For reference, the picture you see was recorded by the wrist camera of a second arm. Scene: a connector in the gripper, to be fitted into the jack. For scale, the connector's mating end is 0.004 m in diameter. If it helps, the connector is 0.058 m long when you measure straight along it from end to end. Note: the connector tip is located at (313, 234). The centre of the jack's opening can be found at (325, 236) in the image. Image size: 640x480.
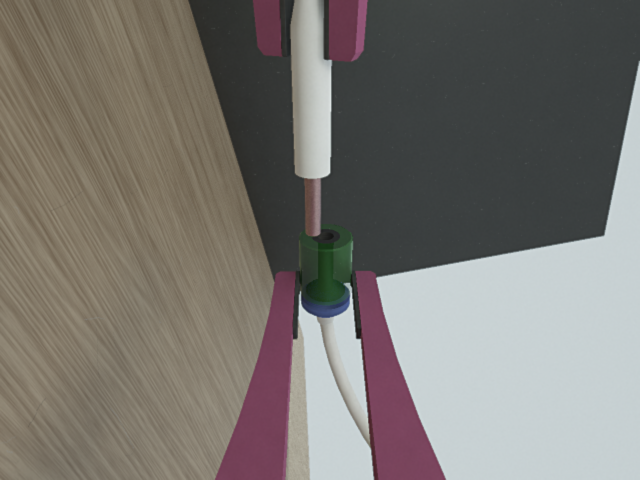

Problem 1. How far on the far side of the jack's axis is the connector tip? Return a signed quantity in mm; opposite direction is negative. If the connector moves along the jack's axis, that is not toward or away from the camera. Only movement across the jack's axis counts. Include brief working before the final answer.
Tip at (313, 234), jack at (325, 236)
Gap along the axis ≈ 4.3 mm
Pushed straight in, it lands at (313, 248)
Its miss has a component of 11.9 px closer to the camera
Scale that way ≈ 1.85 px/mm
Offset = 11.9 / 1.85 = 6.4 mm
So: -6.4

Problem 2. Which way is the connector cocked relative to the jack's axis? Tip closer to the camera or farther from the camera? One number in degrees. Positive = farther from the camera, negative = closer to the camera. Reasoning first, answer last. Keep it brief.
If it were straight, the connector would be seen about 60° from end-on
It's seen about 60° from end-on
Its back end leans 60 - 60 = 0°
So: 0

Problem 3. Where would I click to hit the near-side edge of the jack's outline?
(325, 240)

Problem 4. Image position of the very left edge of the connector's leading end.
(307, 234)

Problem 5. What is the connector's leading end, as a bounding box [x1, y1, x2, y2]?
[308, 231, 318, 236]

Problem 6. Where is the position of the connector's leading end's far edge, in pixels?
(313, 231)

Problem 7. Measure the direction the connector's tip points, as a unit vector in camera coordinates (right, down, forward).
[0.00, 0.86, 0.51]

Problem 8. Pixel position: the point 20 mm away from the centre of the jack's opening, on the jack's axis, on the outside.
(326, 170)

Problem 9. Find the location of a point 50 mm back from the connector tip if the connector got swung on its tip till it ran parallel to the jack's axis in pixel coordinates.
(311, 29)
